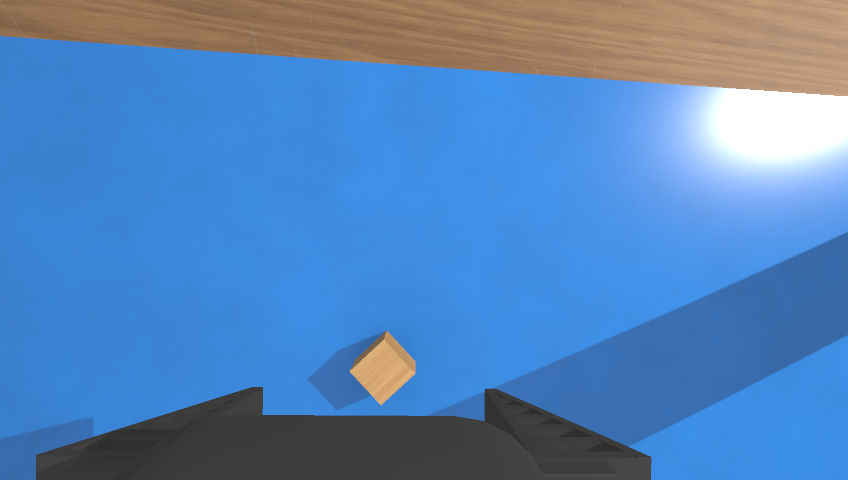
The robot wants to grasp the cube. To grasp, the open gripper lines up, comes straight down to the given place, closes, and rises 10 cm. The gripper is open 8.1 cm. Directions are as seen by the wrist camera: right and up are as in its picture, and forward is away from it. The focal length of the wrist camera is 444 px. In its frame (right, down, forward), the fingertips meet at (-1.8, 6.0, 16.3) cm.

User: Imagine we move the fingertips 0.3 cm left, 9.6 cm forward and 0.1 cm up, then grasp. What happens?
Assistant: It slips out as the fingers close.

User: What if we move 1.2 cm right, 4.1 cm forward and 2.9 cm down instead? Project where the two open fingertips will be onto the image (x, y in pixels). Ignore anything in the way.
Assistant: (322, 433) and (498, 434)

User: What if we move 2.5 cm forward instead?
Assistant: (284, 382) and (476, 383)
